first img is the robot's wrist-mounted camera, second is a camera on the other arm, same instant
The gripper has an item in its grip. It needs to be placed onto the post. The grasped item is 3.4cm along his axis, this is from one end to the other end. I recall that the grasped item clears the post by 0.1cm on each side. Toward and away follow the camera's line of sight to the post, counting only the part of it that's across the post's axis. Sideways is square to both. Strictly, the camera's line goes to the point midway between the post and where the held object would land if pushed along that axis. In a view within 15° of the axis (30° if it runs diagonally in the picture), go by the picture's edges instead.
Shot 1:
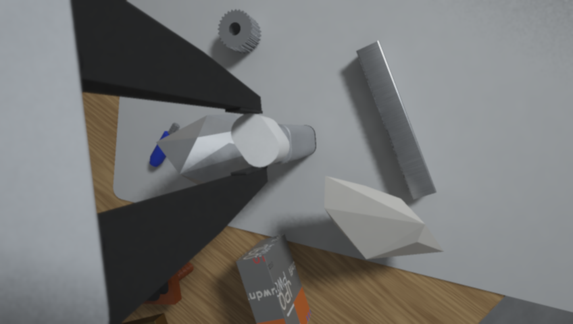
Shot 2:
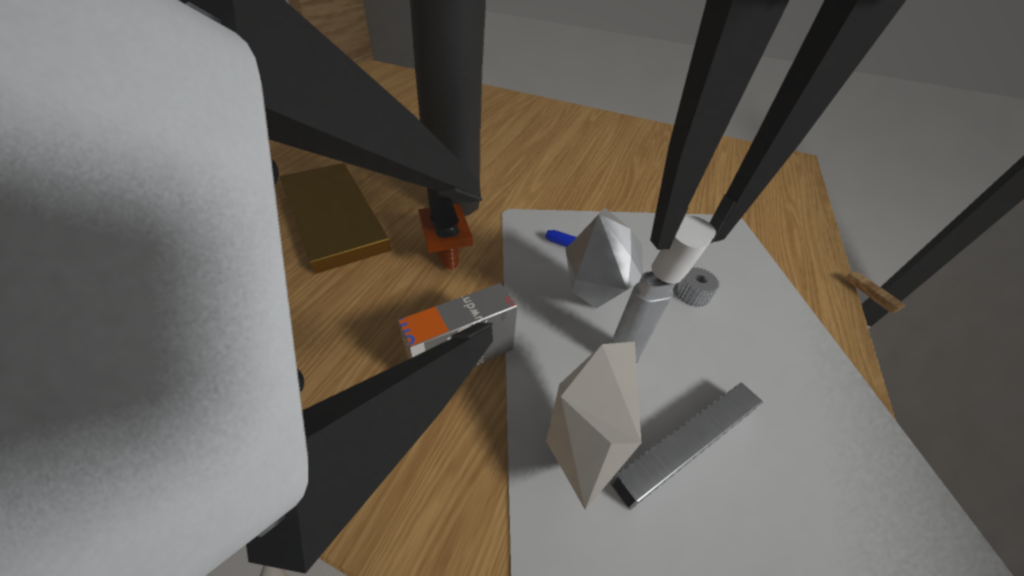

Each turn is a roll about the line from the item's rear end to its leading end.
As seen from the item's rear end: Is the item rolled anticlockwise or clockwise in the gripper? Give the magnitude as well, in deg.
Anticlockwise, 31 degrees
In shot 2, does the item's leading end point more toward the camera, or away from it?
Away
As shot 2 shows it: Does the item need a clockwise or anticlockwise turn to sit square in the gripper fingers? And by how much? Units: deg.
Clockwise, 31 degrees
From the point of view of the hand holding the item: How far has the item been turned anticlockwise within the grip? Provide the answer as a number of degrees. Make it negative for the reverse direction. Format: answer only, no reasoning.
31
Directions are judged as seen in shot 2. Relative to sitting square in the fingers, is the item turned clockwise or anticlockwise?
Anticlockwise
